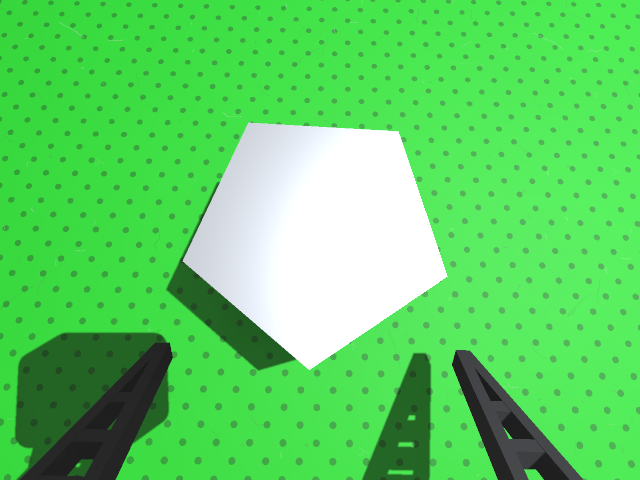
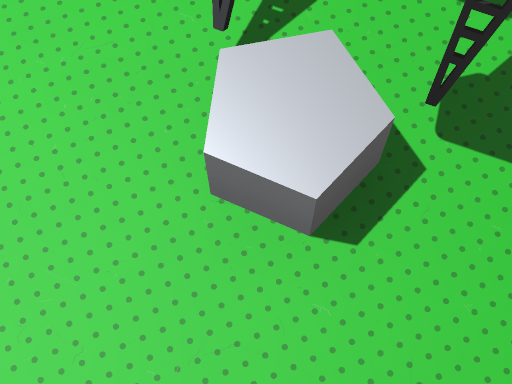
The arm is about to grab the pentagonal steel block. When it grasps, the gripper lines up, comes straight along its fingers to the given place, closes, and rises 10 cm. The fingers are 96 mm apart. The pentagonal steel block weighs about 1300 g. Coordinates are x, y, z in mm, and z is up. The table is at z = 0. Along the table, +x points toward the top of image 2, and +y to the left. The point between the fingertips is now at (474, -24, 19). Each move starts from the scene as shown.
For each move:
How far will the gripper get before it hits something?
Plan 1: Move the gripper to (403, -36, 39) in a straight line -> About 25 mm
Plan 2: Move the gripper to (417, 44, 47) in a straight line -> About 27 mm
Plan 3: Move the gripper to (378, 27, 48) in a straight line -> All the way
